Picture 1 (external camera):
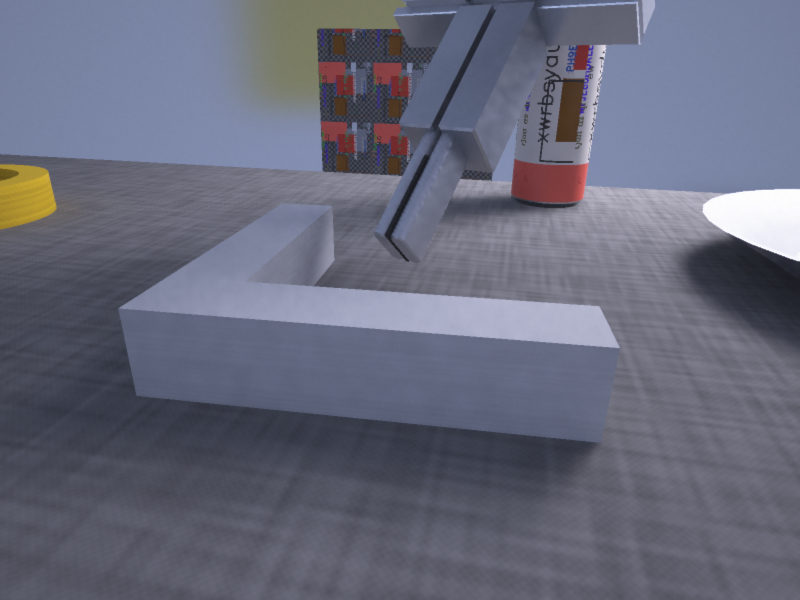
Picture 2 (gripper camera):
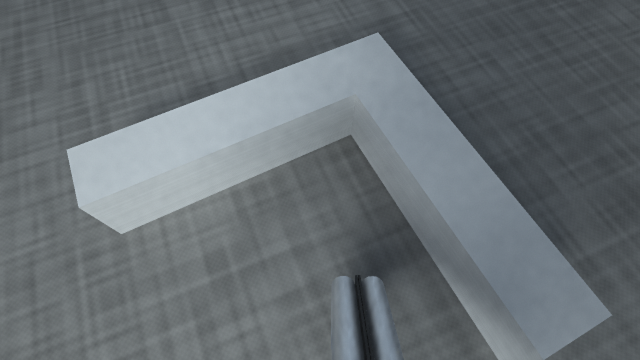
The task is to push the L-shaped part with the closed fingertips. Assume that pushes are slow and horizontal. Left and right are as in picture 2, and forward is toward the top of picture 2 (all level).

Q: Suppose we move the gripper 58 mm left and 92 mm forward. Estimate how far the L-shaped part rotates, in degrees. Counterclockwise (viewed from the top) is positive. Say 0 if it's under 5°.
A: -20

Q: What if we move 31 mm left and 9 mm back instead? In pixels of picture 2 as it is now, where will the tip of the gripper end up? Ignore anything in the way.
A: (255, 338)

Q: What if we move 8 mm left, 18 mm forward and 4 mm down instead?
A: (330, 253)
